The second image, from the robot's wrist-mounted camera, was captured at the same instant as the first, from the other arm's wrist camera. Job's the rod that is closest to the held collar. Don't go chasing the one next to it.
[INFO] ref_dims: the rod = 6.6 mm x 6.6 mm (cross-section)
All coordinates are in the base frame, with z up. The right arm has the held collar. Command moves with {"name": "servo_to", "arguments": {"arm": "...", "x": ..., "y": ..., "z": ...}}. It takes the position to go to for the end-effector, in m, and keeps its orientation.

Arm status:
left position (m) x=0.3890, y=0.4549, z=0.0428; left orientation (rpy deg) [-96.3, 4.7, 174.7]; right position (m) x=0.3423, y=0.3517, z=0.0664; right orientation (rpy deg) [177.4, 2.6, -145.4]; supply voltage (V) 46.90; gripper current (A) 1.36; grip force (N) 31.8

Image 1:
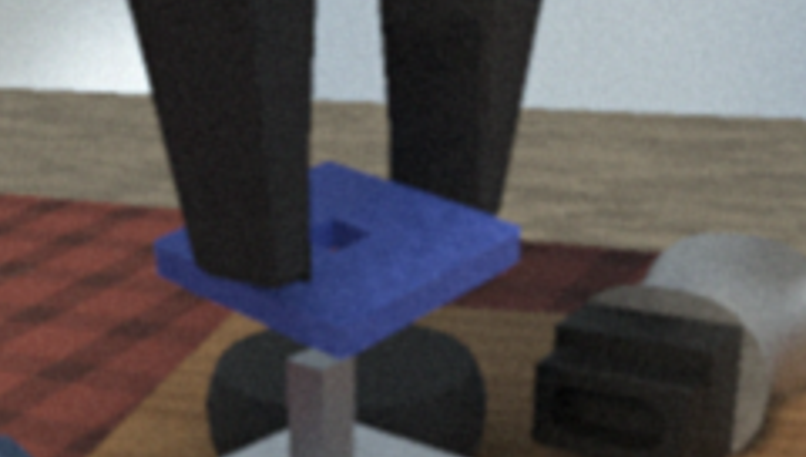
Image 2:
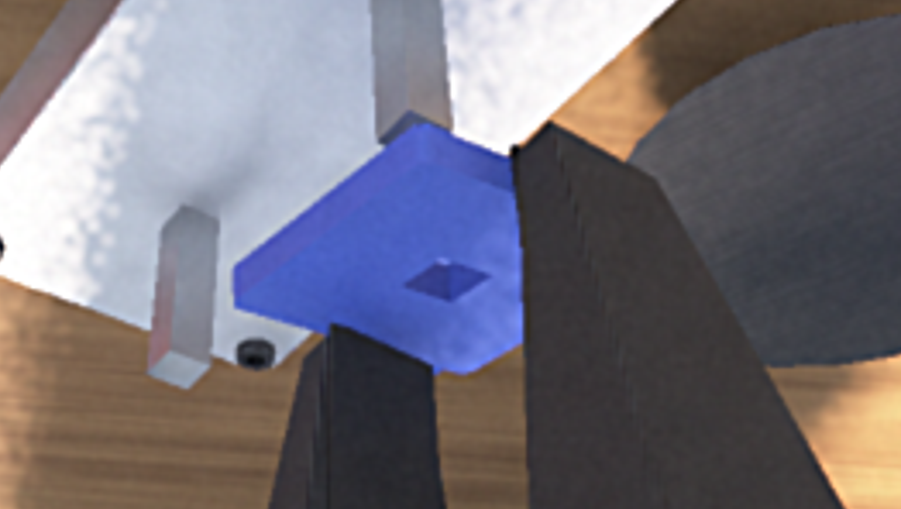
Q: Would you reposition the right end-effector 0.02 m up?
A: {"name": "servo_to", "arguments": {"arm": "right", "x": 0.3423, "y": 0.3517, "z": 0.0864}}
